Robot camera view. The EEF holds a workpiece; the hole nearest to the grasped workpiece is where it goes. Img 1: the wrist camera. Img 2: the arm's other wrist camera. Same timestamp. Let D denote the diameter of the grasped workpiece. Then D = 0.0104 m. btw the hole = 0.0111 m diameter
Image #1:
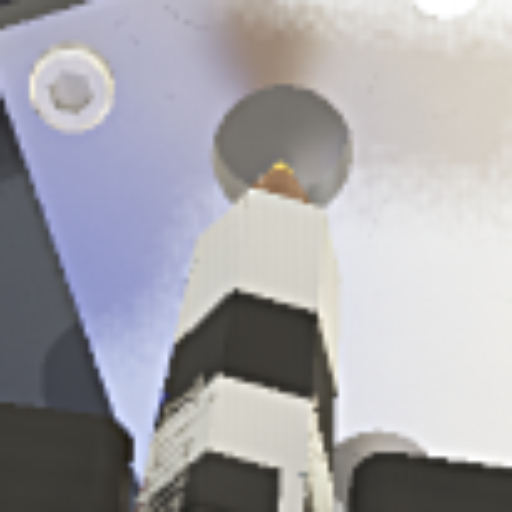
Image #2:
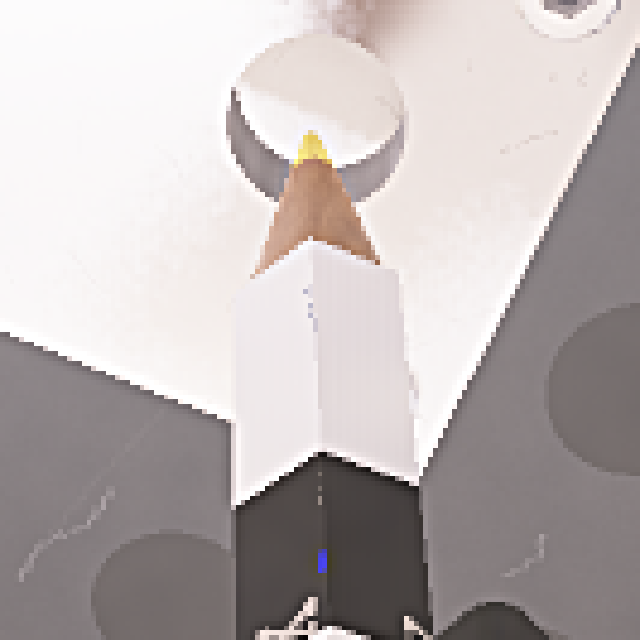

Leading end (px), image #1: (281,169)
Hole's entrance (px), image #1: (282,155)
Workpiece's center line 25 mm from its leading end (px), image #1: (267,275)
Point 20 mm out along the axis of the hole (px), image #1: (285,259)
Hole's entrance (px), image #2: (316,125)
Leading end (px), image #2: (311,139)
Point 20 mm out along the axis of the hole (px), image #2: (289,287)
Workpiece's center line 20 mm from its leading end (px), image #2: (320,310)
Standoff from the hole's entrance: 2.3 mm
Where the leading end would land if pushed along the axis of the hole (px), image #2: (313,122)
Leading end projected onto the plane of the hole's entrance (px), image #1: (281,158)
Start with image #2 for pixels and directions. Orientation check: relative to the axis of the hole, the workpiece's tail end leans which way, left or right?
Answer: Right
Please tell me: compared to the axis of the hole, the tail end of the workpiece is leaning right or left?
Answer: Right
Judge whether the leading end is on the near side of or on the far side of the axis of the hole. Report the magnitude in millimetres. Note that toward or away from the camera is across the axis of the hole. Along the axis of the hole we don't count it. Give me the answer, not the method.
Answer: 0.2 mm to the near side
